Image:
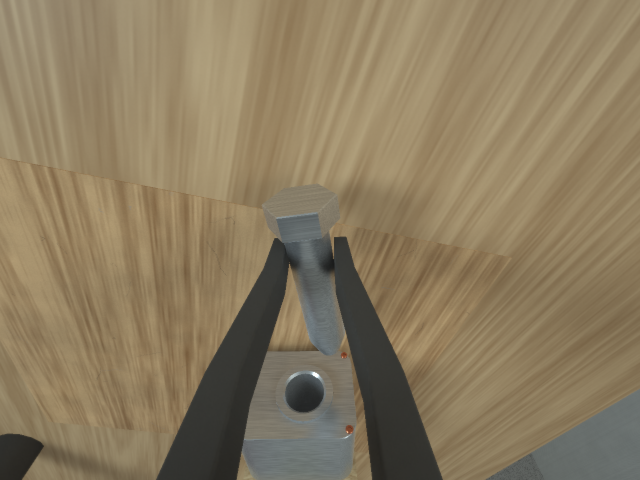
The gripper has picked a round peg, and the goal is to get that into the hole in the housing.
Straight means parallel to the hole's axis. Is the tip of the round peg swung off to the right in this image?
Yes.
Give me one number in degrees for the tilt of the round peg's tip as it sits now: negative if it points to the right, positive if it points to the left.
-7.1°
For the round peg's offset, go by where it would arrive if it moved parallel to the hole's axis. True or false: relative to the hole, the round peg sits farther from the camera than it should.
True
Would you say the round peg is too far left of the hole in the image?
No
